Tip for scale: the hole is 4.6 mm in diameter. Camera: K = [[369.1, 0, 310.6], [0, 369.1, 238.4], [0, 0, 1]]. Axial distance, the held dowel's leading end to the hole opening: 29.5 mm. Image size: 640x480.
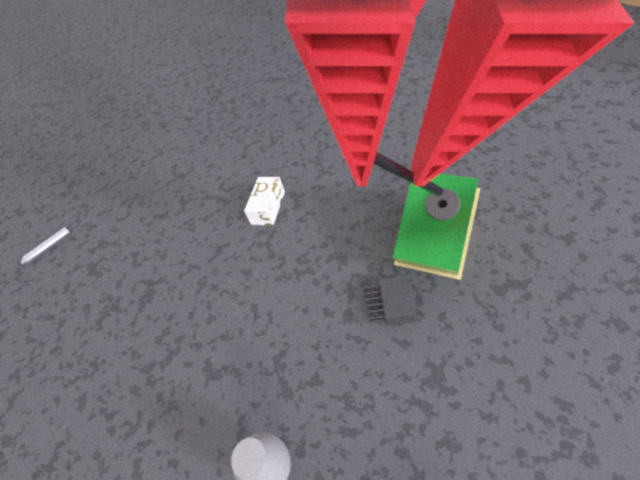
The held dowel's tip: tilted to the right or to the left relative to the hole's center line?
right
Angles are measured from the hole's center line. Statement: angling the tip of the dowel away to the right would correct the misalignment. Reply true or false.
false
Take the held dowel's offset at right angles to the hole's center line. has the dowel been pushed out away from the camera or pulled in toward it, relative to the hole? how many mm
pulled in toward the camera, 3 mm
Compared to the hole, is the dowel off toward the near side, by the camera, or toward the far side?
Toward the near side, 3 mm.
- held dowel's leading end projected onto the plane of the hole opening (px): (440, 209)
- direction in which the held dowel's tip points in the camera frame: [0.72, 0.17, 0.68]
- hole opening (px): (442, 203)
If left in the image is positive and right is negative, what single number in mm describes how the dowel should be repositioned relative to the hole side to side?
-1 mm
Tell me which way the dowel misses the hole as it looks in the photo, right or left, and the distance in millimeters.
Left, 1 millimeter
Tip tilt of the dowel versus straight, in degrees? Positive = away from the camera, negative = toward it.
-2.6°
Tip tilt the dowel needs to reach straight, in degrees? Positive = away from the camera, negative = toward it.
+2.6°
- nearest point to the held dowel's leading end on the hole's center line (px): (440, 184)
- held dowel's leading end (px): (438, 191)
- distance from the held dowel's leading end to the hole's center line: 3 mm
